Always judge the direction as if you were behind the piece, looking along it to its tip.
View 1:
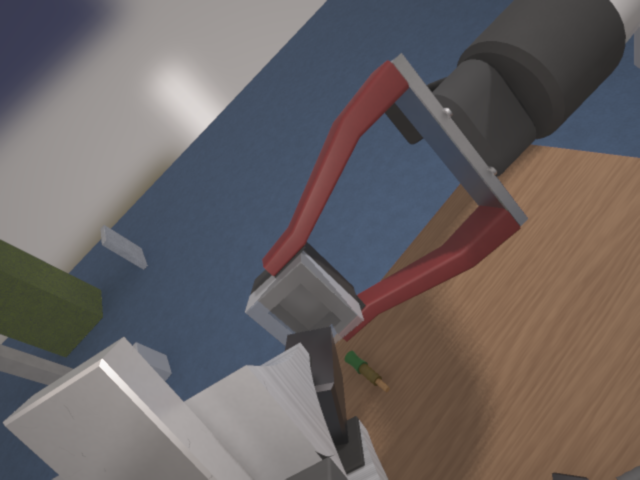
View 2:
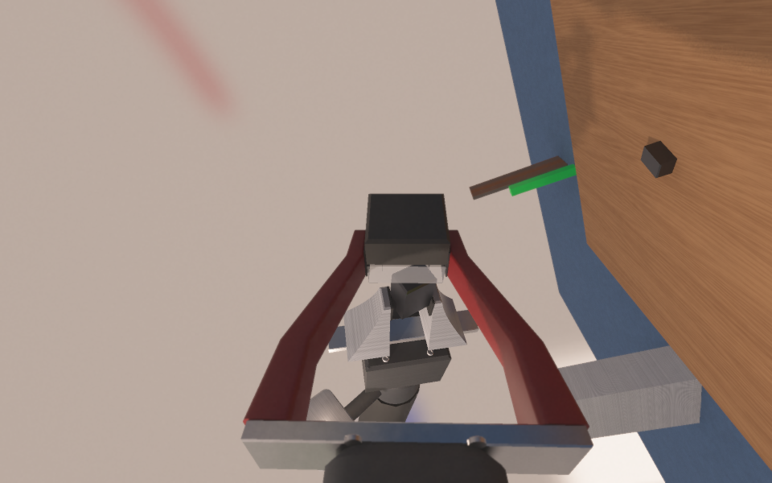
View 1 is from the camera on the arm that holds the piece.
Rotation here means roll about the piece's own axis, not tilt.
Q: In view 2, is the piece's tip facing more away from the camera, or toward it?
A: toward
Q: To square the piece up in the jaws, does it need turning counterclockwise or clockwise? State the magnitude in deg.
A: counterclockwise, 21°
